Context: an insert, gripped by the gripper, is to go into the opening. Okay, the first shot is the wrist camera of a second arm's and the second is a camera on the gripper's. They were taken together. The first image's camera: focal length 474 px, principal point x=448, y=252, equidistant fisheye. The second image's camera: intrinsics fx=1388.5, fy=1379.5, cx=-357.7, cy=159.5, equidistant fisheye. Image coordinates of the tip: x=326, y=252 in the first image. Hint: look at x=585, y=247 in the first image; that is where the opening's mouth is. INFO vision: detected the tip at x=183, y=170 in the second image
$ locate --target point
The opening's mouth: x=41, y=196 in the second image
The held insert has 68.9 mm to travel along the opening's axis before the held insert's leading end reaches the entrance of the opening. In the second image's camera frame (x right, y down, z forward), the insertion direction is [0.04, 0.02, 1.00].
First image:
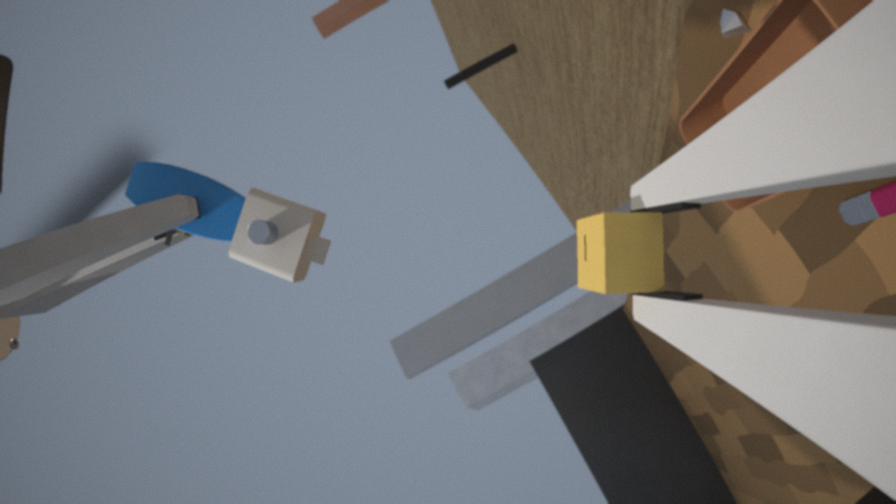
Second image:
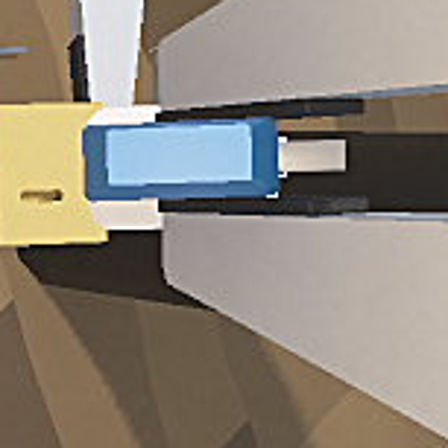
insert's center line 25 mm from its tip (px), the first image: x=244, y=222
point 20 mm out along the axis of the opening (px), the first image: x=512, y=249
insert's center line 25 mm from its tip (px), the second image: x=182, y=166
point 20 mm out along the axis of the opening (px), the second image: x=74, y=196
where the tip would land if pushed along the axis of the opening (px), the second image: x=41, y=176
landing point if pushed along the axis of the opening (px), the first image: x=588, y=247
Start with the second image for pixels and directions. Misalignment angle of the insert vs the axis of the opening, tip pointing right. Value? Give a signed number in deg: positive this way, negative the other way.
20
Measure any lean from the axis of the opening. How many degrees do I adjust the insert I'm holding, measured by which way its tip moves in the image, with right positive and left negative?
-20°
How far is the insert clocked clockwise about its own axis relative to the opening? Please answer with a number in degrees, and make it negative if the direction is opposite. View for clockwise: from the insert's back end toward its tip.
0
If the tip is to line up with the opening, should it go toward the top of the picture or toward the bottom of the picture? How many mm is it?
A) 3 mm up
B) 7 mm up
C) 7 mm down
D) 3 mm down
D
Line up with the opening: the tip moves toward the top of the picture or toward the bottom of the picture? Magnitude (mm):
3 mm down
